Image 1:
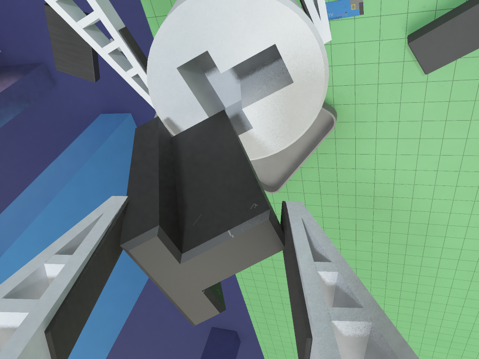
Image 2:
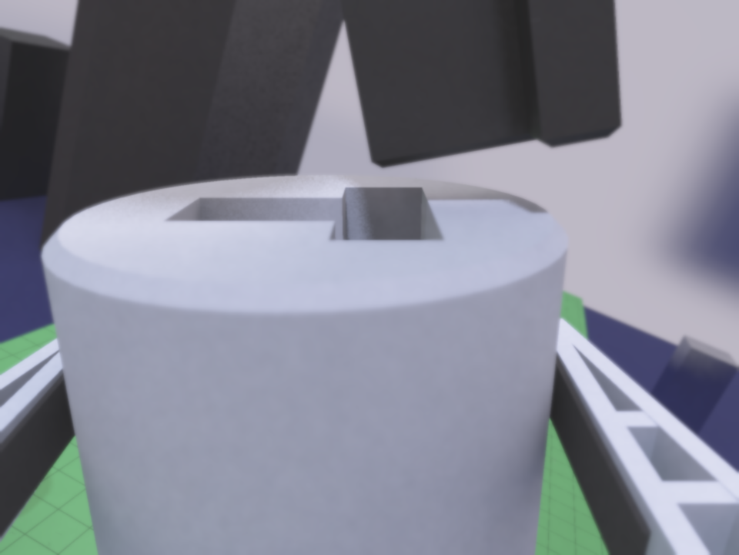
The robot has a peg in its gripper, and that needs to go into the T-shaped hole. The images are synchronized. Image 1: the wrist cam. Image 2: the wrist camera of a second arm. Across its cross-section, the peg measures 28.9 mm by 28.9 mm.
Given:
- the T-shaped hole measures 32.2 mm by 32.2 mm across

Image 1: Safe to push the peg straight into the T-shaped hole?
Not yet. Swing the peg's tail end 9 degrees left and 6 degrees farther from the camera, pivoting on its leading end. Turn it 4 degrees counterclockwise, as seen from its tail end. Shift the peg 15 mm right and 19 mm closer to the camera. Then slide it straight in.
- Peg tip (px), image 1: (194, 141)
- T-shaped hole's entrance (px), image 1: (242, 86)
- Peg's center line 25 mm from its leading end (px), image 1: (201, 175)
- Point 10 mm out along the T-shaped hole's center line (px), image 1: (243, 97)
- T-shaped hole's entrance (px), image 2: (306, 208)
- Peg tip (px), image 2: (478, 145)
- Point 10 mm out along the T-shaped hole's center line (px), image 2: (303, 129)
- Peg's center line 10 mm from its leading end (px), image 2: (468, 70)
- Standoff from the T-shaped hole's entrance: 7 mm
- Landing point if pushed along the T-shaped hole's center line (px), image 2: (476, 198)
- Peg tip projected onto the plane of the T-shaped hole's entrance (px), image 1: (196, 131)
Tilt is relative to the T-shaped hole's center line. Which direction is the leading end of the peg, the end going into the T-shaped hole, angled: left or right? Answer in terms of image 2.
right
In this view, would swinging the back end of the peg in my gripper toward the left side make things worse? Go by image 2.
Yes
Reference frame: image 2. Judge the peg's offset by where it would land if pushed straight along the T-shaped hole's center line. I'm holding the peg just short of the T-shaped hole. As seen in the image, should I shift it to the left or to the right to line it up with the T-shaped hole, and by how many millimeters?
To the left, 23 mm
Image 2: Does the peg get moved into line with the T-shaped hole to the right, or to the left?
left
